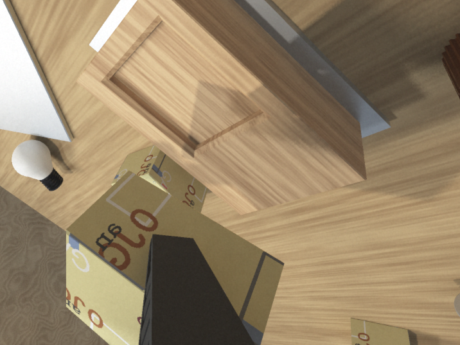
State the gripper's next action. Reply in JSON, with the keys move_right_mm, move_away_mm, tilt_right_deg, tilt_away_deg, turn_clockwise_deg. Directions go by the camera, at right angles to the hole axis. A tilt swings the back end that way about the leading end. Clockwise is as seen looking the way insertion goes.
{"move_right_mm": -19.9, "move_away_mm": -11.7, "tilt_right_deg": 13, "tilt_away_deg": 10, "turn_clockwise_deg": 33}
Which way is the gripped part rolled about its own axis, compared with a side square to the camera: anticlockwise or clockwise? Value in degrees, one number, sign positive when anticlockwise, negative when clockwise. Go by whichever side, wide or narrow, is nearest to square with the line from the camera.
7
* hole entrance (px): (179, 98)
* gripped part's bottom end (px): (185, 250)
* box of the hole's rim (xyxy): [106, 23, 262, 153]
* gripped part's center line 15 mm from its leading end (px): (158, 294)
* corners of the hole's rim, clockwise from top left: (159, 23), (262, 116), (193, 153), (106, 82)
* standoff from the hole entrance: 45.2 mm
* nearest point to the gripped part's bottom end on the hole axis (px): (126, 202)
